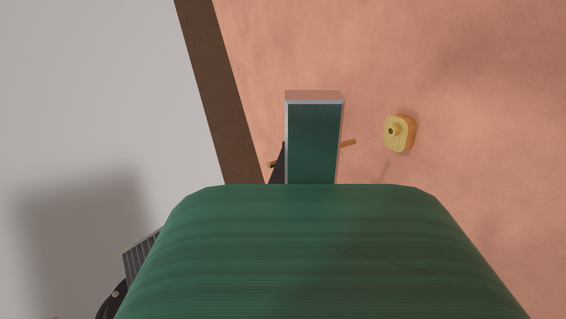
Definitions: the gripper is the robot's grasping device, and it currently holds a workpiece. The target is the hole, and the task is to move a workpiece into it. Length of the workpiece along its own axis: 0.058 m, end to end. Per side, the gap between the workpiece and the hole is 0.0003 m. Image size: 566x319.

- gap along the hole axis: 30 mm
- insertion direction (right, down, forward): [0.88, -0.23, 0.42]
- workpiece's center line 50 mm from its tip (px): (282, 161)
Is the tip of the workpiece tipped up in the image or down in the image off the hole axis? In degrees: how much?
up, 1°
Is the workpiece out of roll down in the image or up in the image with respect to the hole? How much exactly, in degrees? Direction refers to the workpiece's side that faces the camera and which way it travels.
Can't tell exactly from this view: probably between 40° up and 13° down. A closer look or another angle would help.
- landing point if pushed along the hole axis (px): (390, 131)
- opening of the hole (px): (390, 131)
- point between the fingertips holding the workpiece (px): (292, 155)
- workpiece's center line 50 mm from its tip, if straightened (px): (281, 160)
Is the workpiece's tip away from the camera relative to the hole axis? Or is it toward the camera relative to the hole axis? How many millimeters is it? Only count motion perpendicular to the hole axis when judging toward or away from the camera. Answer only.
away, 1 mm
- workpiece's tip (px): (354, 141)
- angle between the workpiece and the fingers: 60°
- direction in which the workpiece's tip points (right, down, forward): [0.87, -0.24, 0.43]
